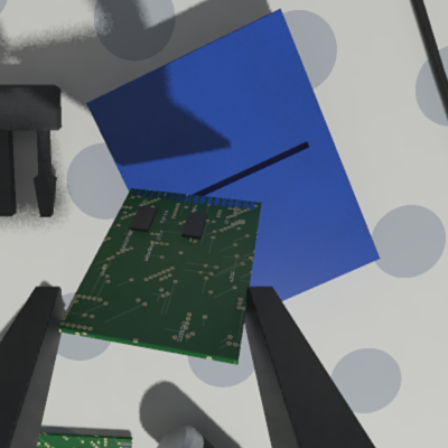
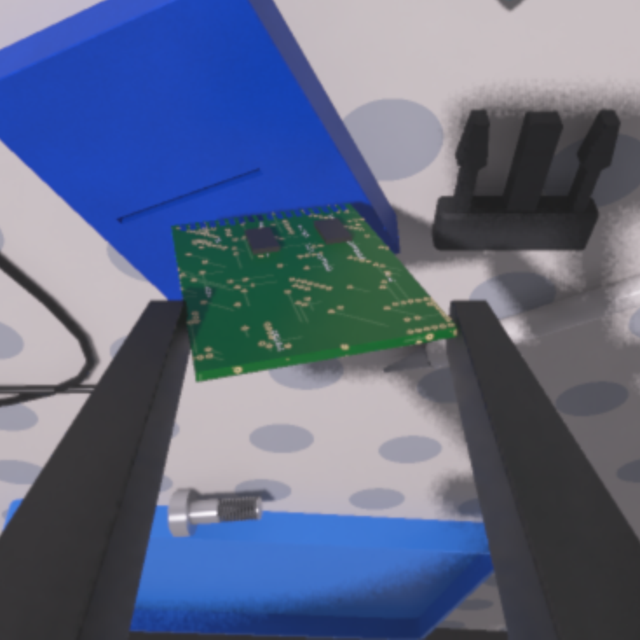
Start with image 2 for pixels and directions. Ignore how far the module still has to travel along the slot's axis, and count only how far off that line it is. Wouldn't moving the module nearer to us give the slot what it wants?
No

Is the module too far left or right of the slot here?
right

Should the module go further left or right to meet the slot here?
left

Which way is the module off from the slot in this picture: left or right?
right

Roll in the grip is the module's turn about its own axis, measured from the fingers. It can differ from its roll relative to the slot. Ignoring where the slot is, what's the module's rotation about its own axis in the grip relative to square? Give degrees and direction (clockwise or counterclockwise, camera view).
2° counterclockwise

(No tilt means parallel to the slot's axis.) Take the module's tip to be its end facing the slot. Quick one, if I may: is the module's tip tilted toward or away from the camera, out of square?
Away

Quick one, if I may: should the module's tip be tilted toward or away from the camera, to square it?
Toward

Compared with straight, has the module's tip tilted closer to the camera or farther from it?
Farther from the camera.

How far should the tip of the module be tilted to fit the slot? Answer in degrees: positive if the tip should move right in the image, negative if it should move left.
+9°

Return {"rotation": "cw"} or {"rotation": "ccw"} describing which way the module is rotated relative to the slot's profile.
{"rotation": "cw"}

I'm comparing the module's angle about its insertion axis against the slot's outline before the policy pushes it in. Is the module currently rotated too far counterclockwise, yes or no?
No.

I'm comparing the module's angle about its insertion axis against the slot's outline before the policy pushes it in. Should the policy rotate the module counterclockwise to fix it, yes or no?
Yes.
